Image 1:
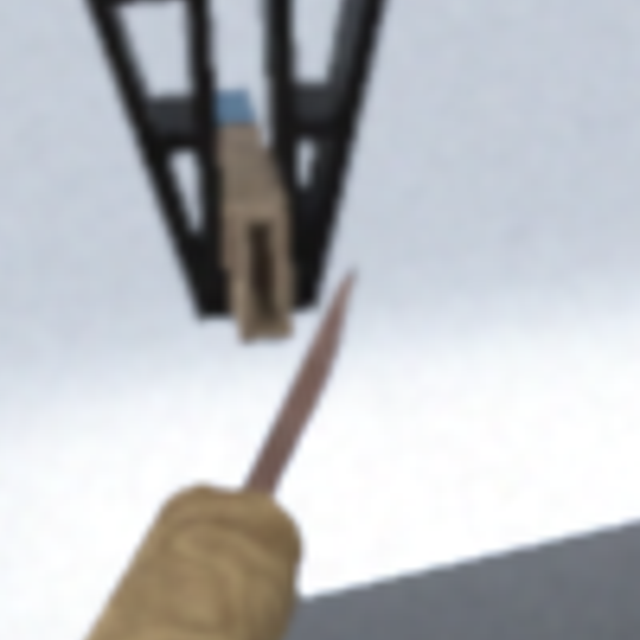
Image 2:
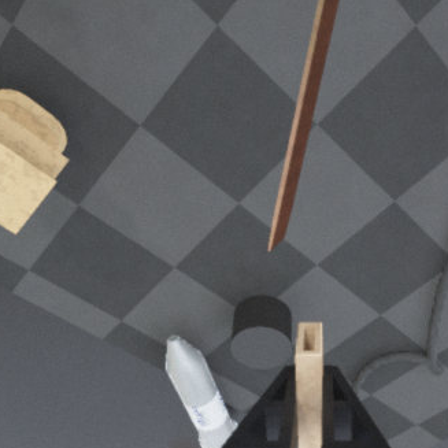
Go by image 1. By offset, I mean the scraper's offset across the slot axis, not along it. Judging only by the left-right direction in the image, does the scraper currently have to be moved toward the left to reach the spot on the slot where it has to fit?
Yes
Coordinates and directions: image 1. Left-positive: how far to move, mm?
8 mm
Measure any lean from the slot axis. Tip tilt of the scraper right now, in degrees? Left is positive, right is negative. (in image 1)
-14°
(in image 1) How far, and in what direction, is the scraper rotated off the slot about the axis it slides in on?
14 degrees clockwise
